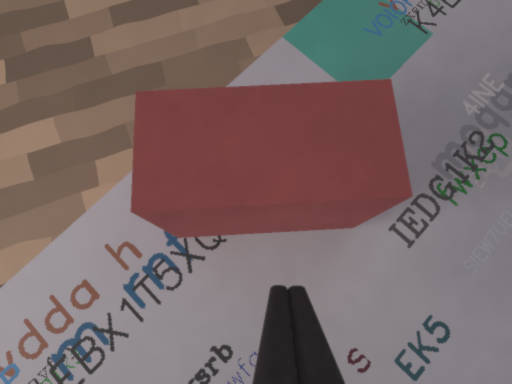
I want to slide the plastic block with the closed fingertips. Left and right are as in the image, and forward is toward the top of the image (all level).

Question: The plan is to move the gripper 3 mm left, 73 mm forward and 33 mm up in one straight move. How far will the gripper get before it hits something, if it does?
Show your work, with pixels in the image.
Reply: Path of the gripper's tip: [286, 302] to [281, 33]
Height above the table: 39 mm to 72 mm
After 25 mm, a finger hits the plastic block at [274, 205].
Answer: About 25 mm

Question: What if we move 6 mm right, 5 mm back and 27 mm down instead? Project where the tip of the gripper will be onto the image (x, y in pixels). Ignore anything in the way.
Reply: [295, 310]

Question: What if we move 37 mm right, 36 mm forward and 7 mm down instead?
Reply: [382, 197]
